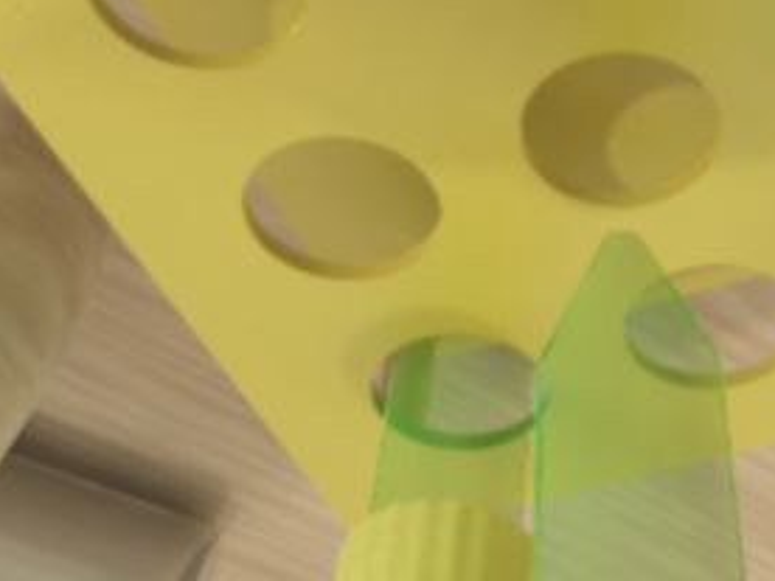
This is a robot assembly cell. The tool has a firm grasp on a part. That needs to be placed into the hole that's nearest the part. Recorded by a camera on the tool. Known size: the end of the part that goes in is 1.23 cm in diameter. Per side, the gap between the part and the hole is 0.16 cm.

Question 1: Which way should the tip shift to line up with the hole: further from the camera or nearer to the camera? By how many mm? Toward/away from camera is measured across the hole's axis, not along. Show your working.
Tip at [621, 244], hole at [621, 132]
Gap along the axis ≈ 7.2 mm
Pushed straight in, it lands at [621, 175]
Its miss has a component of 42.8 px further from the camera
Scale that way ≈ 9.84 px/mm
Offset = 42.8 / 9.84 = 4.3 mm
Answer: Nearer, 4.3 mm

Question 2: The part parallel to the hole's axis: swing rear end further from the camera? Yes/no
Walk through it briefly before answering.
Tip at [621, 244]
20 mm back along its center line: [635, 496]
If it were straight, that would be at [622, 488]
The difference has a component of 8.5 px further from the camera
At about 10.28 px/mm, that's 8.5 / 10.28 = 0.8 mm
Its rear end leans asin(0.8 / 20) = 2° that way, so its tip points nearer to the camera
Answer: No

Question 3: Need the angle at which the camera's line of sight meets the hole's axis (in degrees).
41°
